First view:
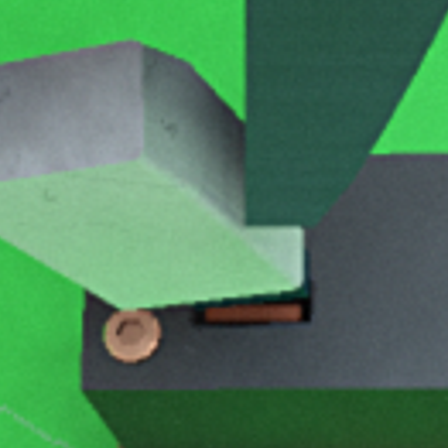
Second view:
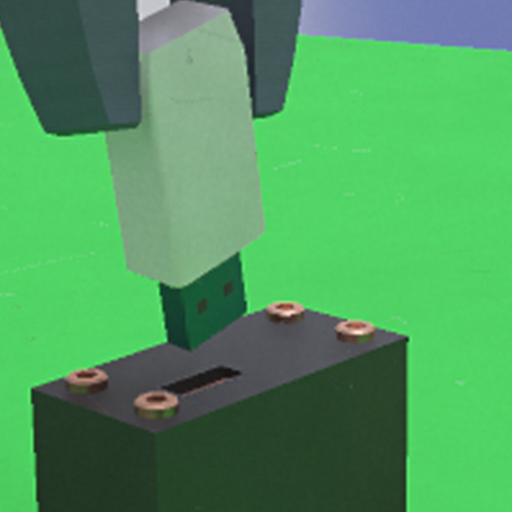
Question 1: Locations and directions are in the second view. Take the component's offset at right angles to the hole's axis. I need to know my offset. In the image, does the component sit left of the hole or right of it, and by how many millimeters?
Right of it, 1 mm
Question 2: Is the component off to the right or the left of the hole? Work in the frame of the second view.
It's off to the right.
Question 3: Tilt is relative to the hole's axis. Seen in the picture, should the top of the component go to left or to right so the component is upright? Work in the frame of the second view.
right
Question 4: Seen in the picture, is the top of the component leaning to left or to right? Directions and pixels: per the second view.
left
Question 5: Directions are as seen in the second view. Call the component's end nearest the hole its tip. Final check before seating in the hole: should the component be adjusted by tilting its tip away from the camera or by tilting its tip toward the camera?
It should be adjusted by tilting its tip 13° toward the camera.
